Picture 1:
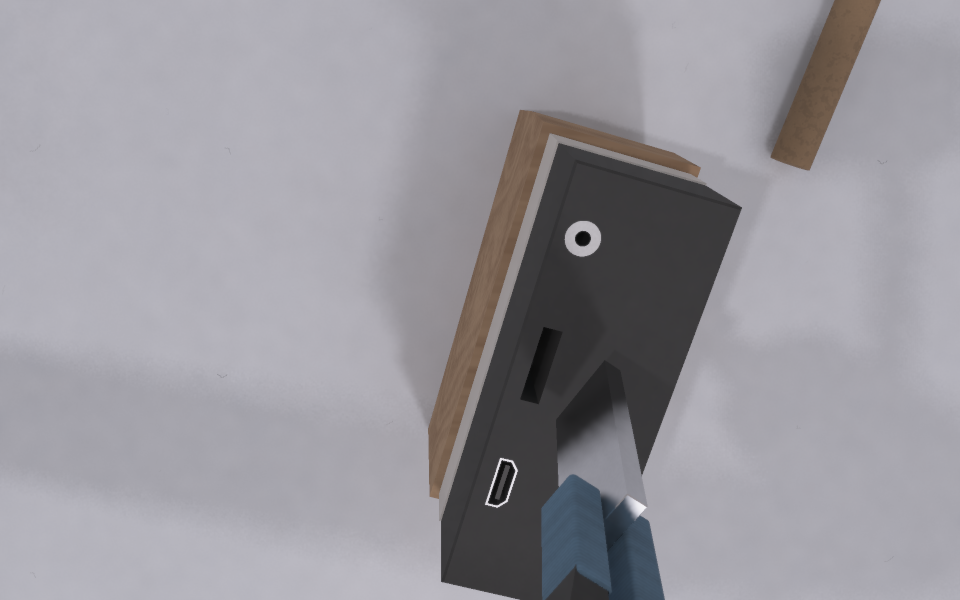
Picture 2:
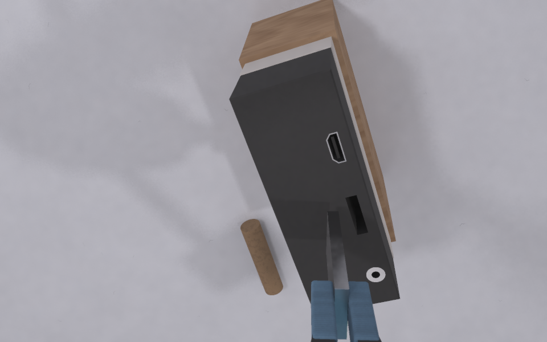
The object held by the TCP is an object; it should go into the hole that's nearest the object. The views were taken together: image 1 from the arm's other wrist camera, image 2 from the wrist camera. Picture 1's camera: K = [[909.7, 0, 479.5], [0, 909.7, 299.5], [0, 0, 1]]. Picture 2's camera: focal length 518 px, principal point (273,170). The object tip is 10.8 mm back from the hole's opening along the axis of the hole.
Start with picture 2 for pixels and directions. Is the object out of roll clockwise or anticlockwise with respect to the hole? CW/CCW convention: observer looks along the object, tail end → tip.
clockwise
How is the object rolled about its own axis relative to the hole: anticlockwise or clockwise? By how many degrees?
clockwise, 18 degrees
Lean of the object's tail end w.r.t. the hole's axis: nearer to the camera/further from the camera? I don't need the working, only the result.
nearer
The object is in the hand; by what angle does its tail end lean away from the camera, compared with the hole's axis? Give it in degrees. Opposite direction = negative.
-6
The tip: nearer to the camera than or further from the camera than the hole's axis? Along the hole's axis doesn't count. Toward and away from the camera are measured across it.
further
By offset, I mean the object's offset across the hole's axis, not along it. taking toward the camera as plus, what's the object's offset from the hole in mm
-1.8 mm
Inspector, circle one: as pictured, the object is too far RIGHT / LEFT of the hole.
Left
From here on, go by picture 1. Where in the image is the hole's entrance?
(541,366)
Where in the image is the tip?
(587,395)
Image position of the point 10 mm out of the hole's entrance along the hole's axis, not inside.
(545,379)
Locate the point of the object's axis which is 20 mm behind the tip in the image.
(592,431)
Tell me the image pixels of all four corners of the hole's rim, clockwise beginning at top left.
(543,326), (562,331), (538,404), (519,399)
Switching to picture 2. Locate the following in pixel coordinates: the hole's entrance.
(356,215)
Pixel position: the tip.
(332,231)
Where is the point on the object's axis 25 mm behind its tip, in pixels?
(335,259)
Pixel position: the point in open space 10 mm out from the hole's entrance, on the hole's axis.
(357,226)
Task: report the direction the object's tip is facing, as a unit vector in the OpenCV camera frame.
[0.06, -0.36, 0.93]
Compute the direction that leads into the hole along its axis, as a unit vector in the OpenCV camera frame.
[0.09, -0.46, 0.88]
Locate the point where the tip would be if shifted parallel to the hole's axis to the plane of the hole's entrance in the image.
(332,219)
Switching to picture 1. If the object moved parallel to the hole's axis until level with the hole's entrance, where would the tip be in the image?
(581,379)
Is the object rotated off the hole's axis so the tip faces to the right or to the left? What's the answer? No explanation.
right
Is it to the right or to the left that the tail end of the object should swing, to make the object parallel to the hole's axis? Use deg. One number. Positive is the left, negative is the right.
-7
